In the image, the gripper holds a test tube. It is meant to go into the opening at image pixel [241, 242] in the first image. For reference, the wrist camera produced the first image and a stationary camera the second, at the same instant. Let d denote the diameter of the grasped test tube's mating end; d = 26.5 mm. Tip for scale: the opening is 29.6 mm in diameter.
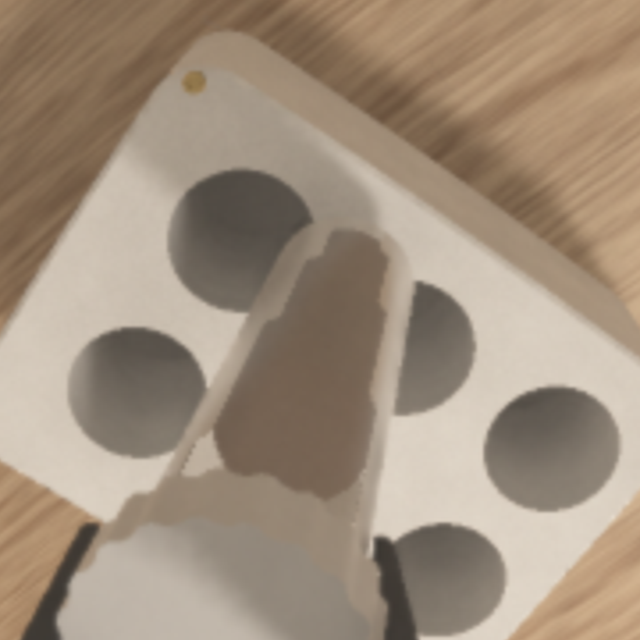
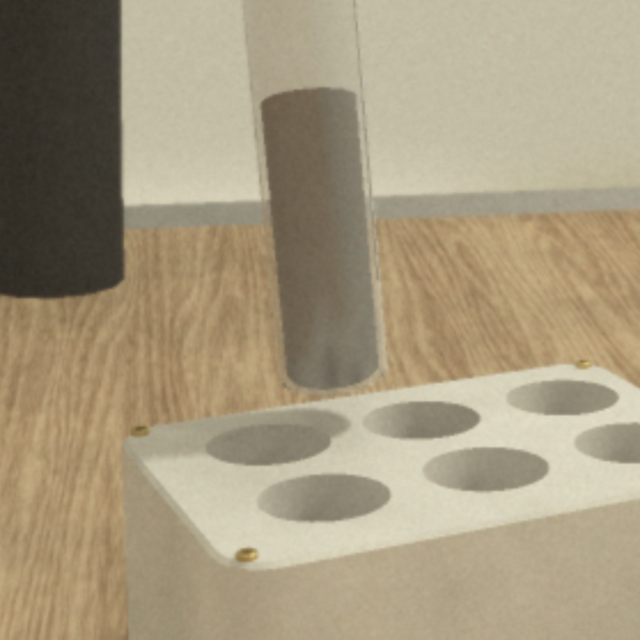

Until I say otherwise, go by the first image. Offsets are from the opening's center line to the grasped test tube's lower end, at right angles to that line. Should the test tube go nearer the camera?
Yes
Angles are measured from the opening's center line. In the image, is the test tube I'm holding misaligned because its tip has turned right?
Yes
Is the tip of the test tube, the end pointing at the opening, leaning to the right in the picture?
Yes
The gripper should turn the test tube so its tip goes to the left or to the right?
So the tip goes to the left.
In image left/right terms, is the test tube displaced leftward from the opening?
No
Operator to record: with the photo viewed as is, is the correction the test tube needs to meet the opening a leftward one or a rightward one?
Leftward
